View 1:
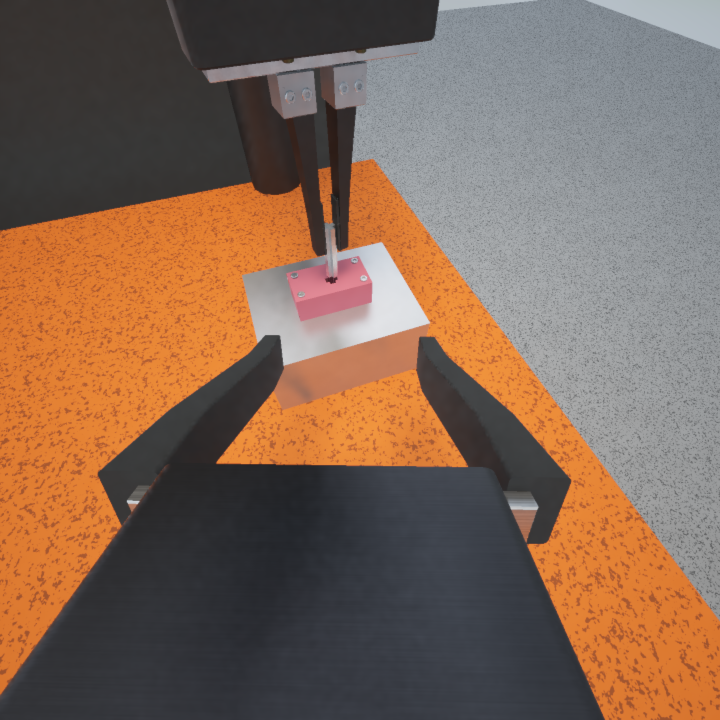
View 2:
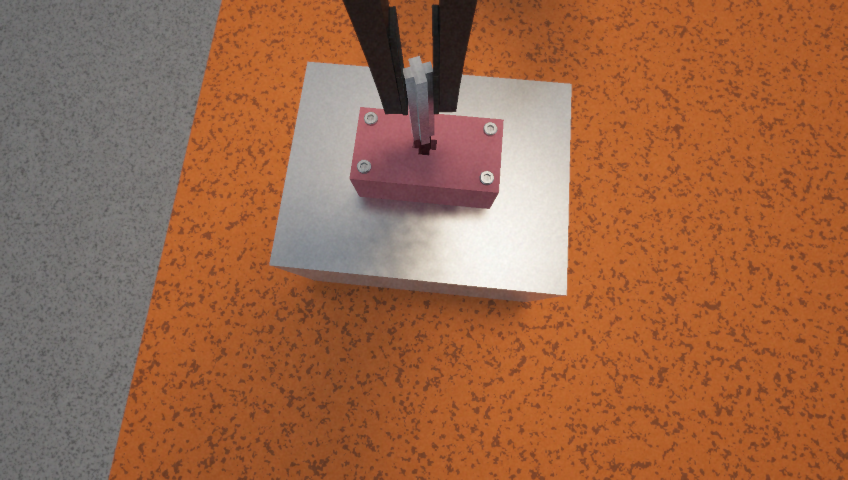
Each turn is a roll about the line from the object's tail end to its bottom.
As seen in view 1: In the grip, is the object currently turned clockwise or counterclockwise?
Counterclockwise
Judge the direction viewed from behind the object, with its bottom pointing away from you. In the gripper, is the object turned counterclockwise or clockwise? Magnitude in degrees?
14° counterclockwise
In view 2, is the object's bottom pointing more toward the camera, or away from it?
Away
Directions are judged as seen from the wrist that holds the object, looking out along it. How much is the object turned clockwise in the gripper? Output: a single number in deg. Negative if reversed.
-14
